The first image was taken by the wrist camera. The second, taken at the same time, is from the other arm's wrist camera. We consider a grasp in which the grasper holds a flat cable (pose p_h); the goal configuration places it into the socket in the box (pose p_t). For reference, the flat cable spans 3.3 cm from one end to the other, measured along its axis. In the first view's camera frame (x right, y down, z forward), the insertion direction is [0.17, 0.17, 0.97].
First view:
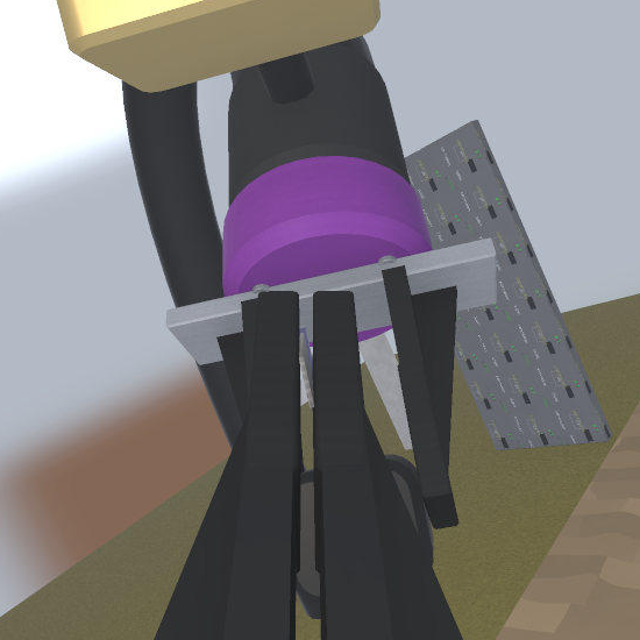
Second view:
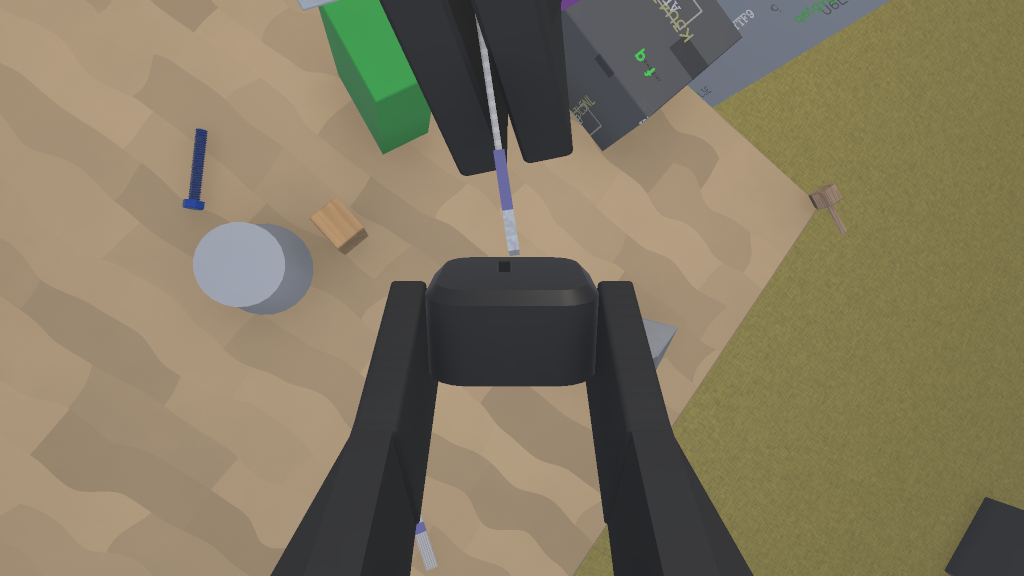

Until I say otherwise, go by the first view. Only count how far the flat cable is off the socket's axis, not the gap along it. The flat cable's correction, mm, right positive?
9.3 mm
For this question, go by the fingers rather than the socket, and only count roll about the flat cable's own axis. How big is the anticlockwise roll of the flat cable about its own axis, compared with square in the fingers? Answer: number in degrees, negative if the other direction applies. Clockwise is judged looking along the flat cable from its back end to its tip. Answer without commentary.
12
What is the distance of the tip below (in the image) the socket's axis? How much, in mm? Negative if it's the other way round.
-40.6
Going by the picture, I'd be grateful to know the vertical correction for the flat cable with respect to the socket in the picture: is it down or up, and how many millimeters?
Down, 40.6 mm
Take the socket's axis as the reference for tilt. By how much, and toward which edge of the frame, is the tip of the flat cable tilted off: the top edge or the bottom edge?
16° toward the top edge
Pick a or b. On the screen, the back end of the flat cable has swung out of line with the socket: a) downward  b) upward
a
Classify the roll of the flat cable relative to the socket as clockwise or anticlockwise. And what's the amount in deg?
0°
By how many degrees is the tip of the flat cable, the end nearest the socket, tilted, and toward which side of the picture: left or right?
12° to the left
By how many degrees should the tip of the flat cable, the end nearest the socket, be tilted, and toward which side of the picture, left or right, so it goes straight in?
12° to the right
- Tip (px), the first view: (306, 343)
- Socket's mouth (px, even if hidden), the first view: (364, 555)
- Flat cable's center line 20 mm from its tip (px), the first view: (306, 364)
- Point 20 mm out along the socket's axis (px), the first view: (350, 582)
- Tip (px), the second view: (514, 253)
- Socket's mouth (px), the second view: (504, 265)
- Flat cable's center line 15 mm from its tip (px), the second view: (493, 112)
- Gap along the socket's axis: 12.4 mm
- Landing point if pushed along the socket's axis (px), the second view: (514, 360)
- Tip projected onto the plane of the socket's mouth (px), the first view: (318, 350)
